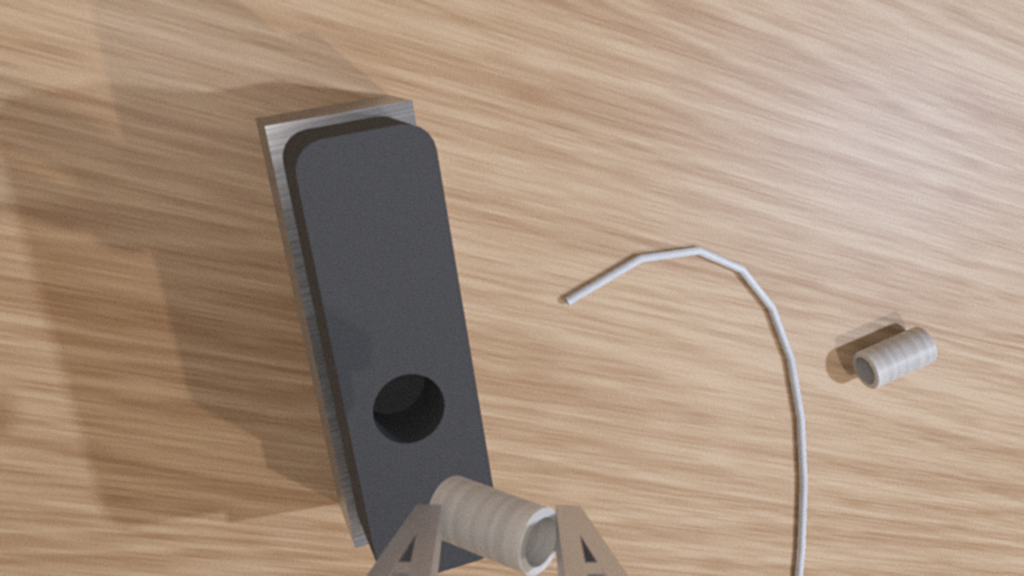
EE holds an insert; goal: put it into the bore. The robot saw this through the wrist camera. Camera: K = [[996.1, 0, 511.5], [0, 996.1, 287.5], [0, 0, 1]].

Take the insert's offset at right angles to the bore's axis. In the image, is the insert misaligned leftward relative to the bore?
No

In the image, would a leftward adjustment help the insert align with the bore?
Yes

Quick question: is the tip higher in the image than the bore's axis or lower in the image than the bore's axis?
Lower

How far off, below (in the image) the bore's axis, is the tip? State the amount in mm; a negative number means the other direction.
9.4
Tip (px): (449, 507)
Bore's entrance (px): (409, 408)
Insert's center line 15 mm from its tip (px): (515, 532)
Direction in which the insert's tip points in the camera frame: [-0.78, -0.15, 0.61]
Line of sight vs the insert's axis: 52°
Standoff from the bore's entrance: 26.5 mm
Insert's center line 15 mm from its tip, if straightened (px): (473, 546)
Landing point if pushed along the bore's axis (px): (416, 451)
